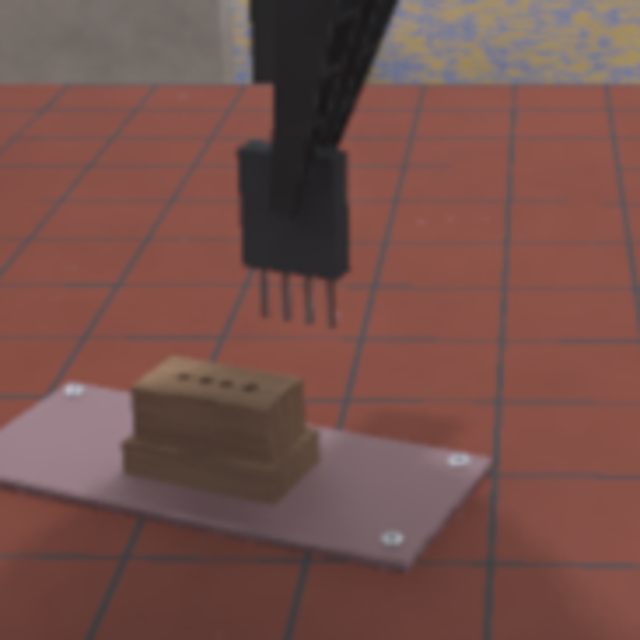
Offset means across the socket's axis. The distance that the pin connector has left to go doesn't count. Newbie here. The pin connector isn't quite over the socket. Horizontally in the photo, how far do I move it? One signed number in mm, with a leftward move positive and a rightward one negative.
+17.1 mm
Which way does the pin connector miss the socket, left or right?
right
